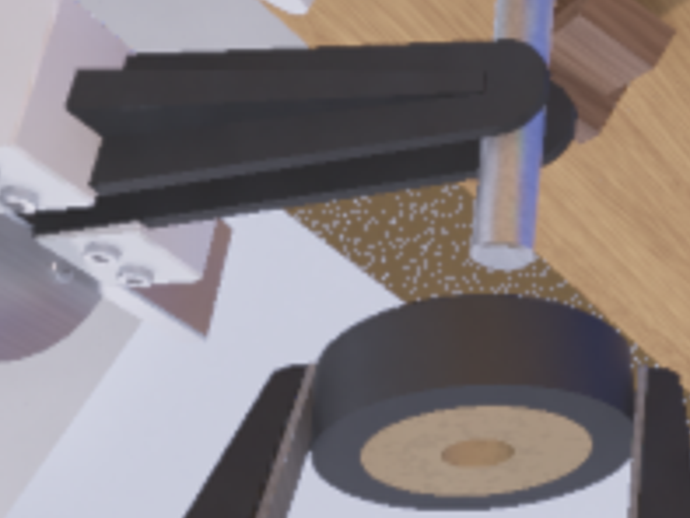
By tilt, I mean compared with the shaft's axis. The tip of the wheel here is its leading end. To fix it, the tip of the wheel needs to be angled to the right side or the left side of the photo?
It needs to be angled to the right side.

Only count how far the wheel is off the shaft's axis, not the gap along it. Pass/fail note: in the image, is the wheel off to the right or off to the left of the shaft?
Off to the left

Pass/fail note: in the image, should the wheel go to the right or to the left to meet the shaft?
To the right

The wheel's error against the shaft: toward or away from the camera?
Toward

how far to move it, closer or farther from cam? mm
farther, 2.1 mm

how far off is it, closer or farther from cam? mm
closer, 2.1 mm

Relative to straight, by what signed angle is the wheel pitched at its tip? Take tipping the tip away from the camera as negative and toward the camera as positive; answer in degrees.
-5.7°

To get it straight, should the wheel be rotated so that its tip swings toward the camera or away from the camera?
Toward the camera

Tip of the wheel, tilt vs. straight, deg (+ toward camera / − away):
-5.7°
